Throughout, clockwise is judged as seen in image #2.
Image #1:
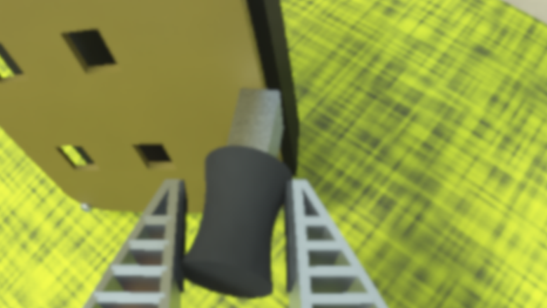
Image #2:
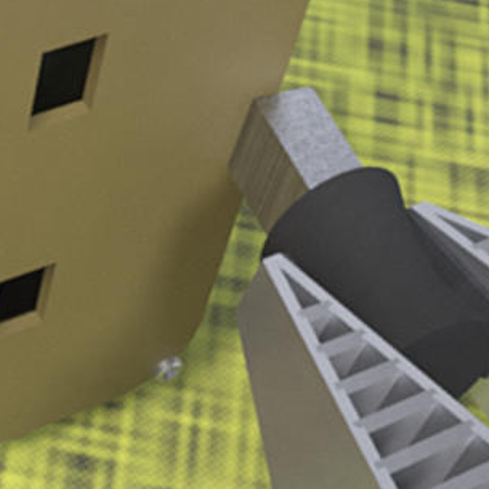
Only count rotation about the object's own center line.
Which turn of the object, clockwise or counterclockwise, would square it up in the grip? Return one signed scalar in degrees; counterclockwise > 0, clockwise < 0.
-8
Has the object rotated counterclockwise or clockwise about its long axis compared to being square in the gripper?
Counterclockwise
